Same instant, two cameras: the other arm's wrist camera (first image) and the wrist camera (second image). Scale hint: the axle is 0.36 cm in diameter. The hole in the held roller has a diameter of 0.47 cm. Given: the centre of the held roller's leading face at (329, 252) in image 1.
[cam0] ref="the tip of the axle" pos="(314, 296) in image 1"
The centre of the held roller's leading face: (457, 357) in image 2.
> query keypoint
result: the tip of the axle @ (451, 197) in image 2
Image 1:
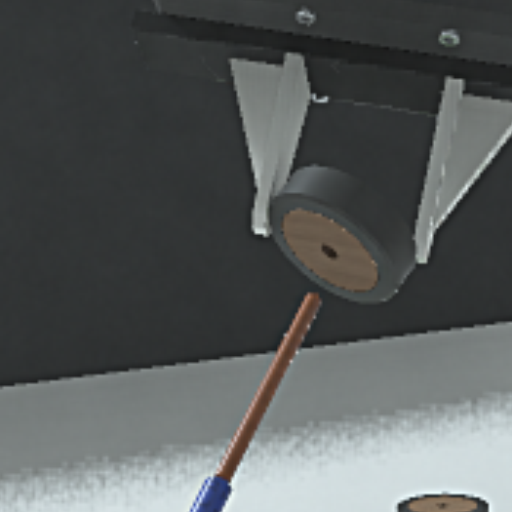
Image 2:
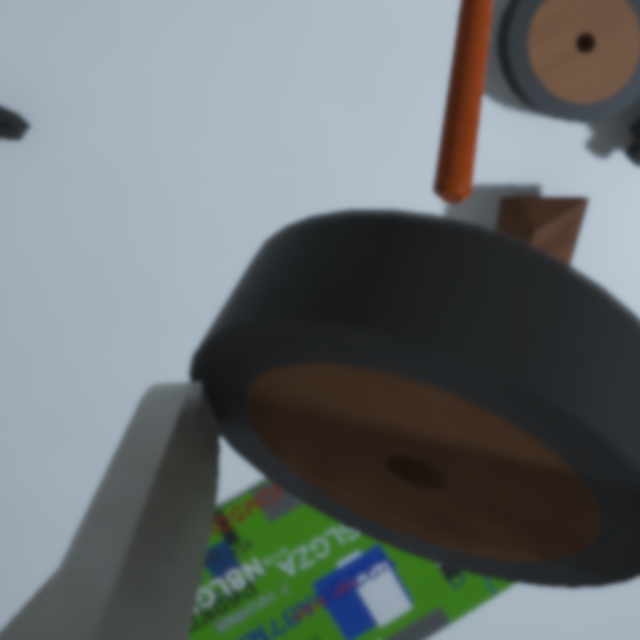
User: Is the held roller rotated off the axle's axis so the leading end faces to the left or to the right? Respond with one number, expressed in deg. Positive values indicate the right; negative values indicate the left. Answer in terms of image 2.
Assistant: +12

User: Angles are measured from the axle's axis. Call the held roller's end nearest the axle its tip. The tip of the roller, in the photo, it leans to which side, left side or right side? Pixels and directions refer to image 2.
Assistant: right

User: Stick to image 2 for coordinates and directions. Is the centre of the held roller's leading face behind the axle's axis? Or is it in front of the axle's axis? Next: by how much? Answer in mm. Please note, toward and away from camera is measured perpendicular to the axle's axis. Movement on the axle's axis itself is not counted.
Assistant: 0.8 mm behind

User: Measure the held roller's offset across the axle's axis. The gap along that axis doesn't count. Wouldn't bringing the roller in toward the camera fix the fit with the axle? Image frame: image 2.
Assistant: Yes

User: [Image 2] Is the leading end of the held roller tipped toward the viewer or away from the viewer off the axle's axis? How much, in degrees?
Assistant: 7 degrees away

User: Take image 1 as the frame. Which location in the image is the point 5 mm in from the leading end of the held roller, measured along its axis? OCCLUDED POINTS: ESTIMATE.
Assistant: (340, 237)

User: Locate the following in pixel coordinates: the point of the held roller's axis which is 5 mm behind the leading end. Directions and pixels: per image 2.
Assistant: (437, 413)

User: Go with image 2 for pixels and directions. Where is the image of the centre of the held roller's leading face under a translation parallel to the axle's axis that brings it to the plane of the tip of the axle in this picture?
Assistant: (474, 205)

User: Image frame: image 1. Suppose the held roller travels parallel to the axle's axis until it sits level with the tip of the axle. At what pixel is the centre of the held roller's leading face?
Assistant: (306, 296)
